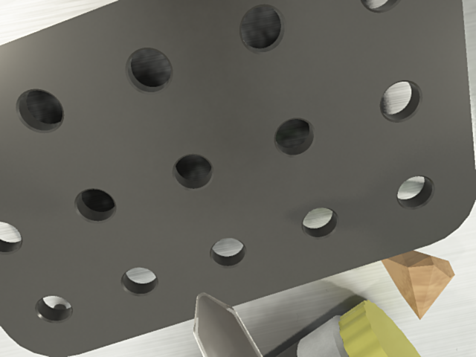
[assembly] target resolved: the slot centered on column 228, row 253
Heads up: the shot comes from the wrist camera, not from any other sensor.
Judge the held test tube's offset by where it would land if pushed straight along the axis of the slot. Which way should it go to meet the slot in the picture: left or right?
Right

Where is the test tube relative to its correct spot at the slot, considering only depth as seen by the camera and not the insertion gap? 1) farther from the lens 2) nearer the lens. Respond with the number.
2

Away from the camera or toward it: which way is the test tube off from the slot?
toward

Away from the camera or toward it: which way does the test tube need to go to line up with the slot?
away

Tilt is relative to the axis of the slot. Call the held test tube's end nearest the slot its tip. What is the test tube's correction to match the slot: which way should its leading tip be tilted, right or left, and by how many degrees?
Right, 19 degrees

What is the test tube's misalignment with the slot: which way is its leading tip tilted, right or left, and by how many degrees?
Left, 19 degrees

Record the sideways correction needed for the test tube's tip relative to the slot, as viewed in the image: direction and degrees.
Right, 19°
